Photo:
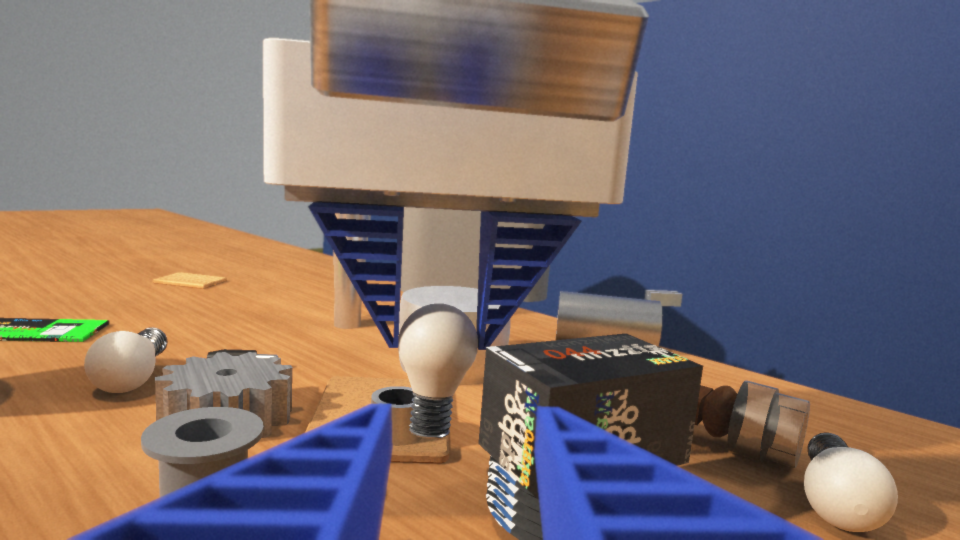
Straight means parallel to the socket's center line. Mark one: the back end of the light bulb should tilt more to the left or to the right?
left

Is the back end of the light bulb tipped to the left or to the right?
right

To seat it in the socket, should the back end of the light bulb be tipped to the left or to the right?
left

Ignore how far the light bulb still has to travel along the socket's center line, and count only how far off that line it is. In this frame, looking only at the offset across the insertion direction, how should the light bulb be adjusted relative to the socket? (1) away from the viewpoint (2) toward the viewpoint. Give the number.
1

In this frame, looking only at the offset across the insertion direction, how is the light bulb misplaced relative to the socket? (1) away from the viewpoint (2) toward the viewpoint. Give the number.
2

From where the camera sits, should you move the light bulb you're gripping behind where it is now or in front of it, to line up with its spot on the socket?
Behind

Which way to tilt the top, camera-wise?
Toward the camera.

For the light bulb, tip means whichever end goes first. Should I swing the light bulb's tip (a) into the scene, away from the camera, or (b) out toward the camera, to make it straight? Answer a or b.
a

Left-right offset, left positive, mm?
-12 mm

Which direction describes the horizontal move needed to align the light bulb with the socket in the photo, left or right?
Left

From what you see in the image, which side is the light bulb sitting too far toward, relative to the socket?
The right
